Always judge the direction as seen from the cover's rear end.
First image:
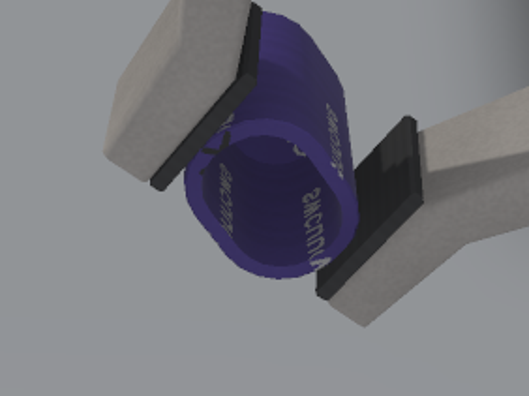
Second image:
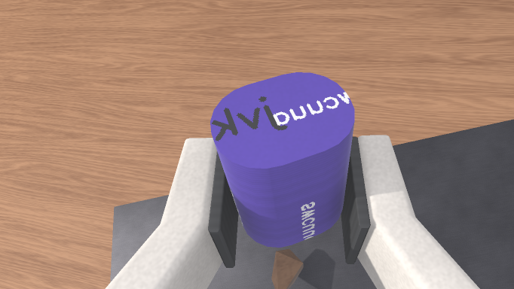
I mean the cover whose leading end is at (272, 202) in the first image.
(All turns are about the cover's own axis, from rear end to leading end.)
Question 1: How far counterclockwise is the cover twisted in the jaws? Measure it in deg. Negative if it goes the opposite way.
+20
